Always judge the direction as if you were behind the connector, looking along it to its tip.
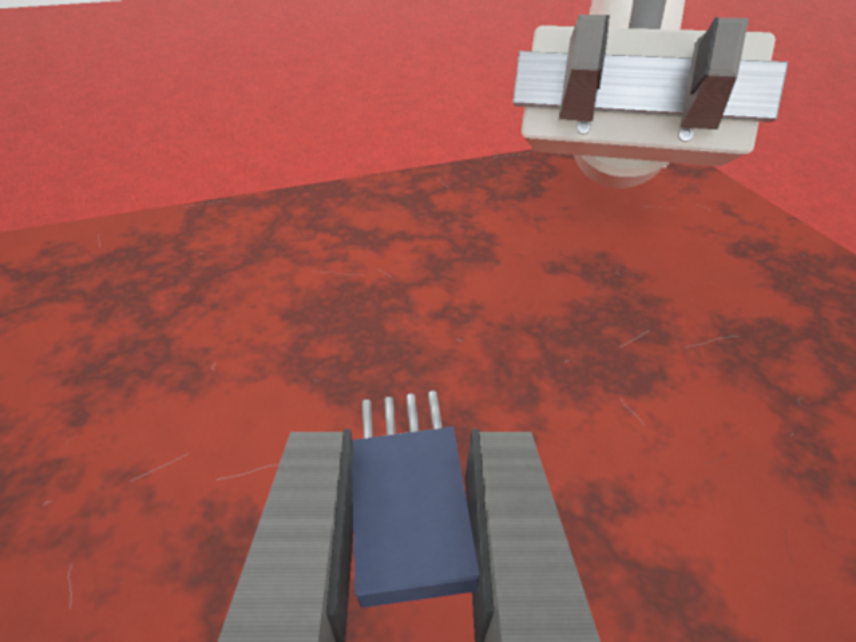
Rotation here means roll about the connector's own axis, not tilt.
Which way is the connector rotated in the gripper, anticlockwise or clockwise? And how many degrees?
5 degrees anticlockwise
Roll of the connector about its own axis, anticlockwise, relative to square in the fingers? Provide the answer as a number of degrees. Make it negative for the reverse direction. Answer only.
+5
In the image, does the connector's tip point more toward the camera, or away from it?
away
